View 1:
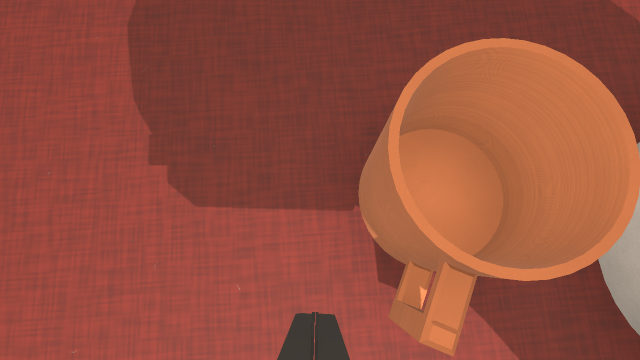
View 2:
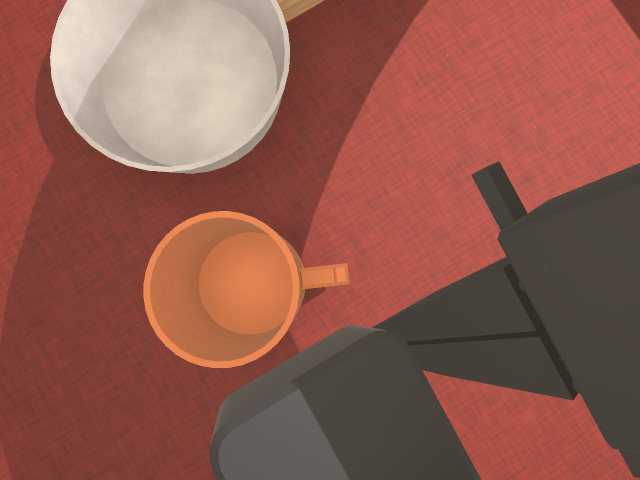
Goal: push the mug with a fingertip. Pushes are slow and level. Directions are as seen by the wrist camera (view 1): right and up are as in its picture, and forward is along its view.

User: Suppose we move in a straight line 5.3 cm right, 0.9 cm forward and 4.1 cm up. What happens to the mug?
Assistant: It slides along with almost no turn.
